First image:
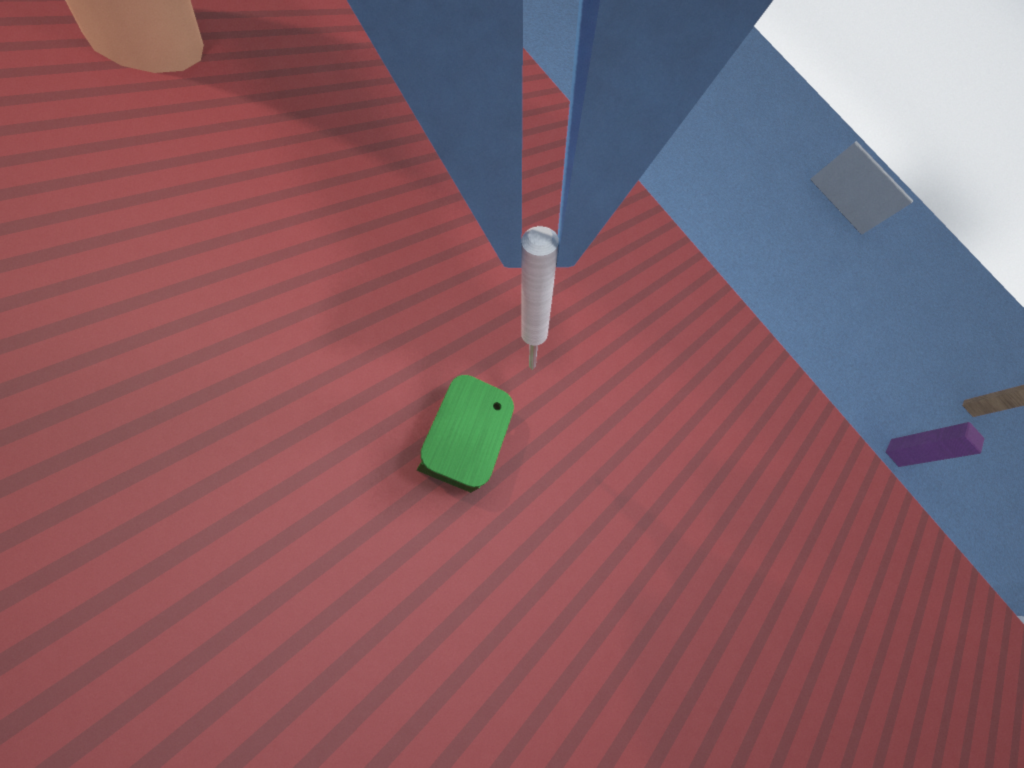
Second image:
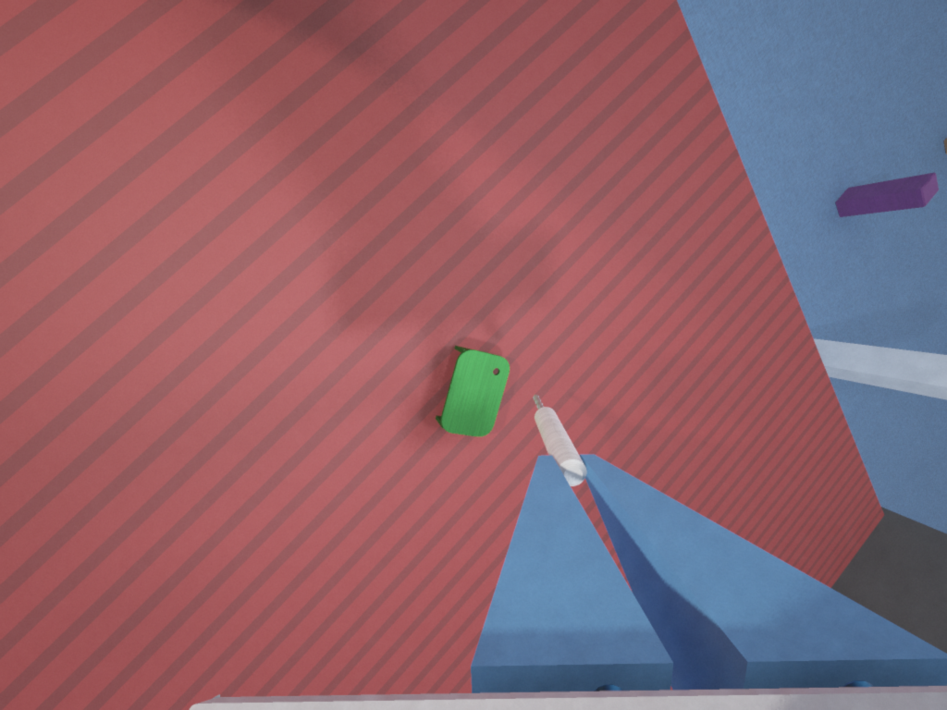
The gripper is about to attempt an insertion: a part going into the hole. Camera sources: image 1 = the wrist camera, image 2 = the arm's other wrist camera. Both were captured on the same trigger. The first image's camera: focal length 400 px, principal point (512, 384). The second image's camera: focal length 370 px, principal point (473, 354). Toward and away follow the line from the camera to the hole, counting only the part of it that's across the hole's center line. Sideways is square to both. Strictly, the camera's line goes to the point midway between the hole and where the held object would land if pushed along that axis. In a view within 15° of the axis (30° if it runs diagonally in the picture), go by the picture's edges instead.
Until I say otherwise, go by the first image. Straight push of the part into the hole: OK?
No. Tilt the part's rear end 21° to the right, pivoting on its tip. Then slide it straight in.

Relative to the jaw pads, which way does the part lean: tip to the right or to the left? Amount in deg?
0°
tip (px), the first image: (532, 369)
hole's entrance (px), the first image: (497, 406)
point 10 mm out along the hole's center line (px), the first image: (502, 401)
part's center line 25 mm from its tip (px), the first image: (533, 346)
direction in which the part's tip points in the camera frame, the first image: [0.02, 0.39, 0.92]
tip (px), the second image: (534, 394)
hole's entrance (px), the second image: (496, 371)
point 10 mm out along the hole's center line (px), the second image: (501, 374)
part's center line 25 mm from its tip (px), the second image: (541, 409)
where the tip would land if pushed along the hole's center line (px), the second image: (495, 372)
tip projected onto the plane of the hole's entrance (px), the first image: (496, 407)
